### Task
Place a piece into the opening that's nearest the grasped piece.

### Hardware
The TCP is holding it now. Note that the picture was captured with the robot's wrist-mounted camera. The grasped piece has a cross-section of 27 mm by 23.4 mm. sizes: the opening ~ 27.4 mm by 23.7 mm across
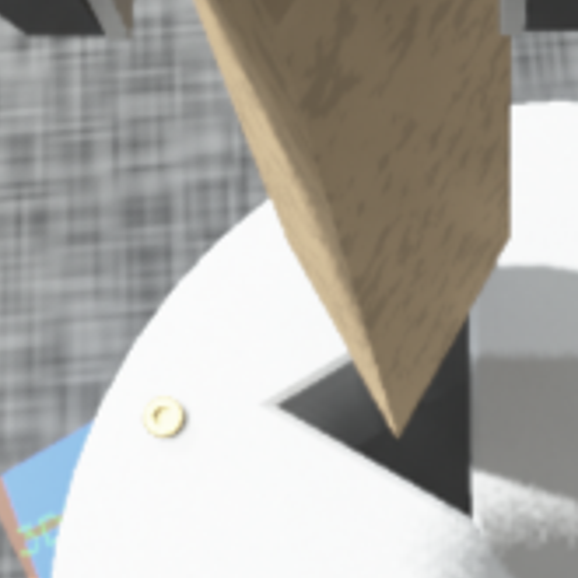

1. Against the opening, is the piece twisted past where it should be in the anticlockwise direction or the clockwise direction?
clockwise

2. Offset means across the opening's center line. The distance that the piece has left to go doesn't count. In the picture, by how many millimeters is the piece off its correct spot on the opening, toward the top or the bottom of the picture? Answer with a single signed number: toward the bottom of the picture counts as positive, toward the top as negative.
-10 mm

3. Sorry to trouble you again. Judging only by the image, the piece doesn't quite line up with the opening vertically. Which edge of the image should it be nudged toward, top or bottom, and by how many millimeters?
Bottom, 10 mm

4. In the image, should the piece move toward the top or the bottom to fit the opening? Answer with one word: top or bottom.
bottom

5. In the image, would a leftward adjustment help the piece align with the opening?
No

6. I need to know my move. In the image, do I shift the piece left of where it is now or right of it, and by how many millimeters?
Right of it, 1 mm

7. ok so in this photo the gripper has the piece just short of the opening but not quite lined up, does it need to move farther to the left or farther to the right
farther to the right
